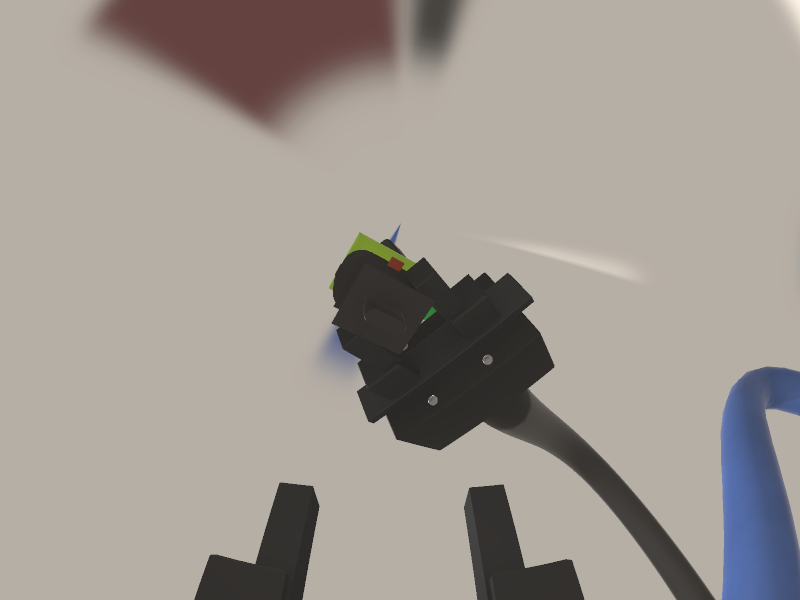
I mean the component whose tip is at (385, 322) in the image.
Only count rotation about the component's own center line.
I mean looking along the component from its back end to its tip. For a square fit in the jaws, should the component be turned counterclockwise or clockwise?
counterclockwise

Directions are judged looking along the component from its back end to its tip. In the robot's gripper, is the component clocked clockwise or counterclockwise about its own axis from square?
clockwise

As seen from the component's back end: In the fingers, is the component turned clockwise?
yes

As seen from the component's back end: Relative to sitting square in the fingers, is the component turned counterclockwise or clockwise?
clockwise
